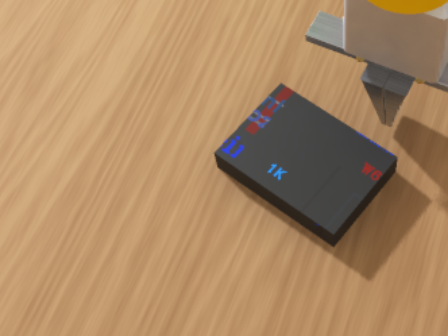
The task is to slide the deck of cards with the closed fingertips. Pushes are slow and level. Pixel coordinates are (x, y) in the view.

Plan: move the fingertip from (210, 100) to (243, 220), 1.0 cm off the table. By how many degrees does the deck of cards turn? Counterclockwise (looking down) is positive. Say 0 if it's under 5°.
41
